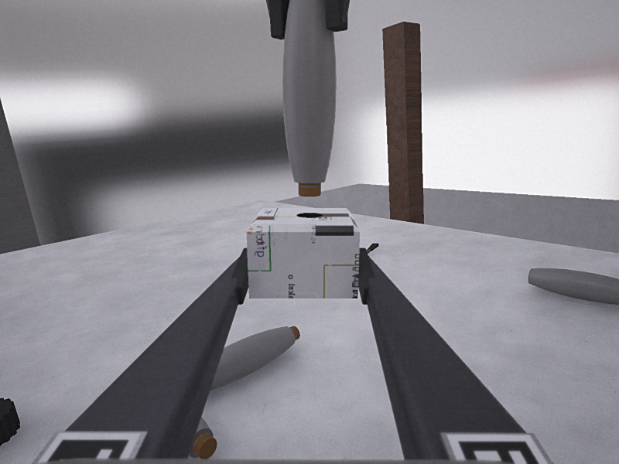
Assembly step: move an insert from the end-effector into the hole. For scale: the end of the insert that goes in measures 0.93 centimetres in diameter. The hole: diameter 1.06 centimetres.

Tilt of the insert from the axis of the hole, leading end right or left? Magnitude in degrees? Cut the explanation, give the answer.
Left, 0.1 degrees
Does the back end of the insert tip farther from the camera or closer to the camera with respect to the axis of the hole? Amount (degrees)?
0.0 degrees
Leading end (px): [309, 195]
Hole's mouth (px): [309, 215]
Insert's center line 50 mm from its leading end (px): [309, 64]
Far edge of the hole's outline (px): [309, 212]
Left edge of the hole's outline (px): [297, 215]
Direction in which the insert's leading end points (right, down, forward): [0.00, 0.97, 0.25]
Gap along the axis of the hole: 8 mm
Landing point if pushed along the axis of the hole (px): [309, 215]
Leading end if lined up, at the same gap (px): [309, 195]
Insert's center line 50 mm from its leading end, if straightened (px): [309, 64]
